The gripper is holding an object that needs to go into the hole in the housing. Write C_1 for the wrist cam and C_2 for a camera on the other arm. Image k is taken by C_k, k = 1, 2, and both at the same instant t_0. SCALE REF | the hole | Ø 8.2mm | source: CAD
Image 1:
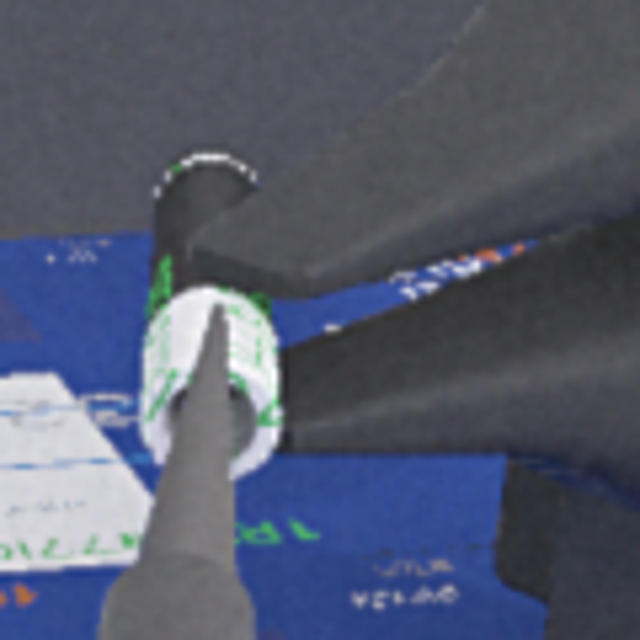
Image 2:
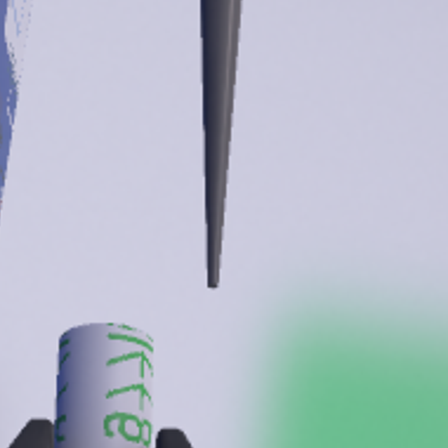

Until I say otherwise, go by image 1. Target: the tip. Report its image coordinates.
(219, 310)
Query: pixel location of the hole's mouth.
(210, 423)
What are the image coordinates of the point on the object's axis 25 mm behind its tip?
(203, 427)
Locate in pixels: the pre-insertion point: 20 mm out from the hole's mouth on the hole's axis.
(210, 526)
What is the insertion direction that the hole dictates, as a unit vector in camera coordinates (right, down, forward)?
[0.13, -0.47, 0.87]
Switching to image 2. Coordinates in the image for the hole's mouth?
(106, 339)
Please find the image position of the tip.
(212, 286)
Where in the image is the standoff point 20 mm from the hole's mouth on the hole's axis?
(111, 194)
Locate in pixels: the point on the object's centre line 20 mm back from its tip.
(216, 150)
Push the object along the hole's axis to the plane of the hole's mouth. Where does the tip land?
(212, 343)
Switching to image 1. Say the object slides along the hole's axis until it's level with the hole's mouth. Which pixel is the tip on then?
(218, 277)
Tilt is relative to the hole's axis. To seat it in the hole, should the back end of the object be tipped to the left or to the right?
right
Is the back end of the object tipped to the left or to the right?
left
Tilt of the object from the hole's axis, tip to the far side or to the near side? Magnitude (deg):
2 deg to the far side
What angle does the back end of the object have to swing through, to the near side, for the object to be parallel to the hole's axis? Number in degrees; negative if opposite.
-2
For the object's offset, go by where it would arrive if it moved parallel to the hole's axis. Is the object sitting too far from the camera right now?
No
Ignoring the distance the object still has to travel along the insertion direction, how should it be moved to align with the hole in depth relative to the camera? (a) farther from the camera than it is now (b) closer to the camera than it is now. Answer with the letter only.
a
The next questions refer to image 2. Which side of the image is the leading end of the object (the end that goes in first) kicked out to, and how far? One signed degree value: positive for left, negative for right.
2°
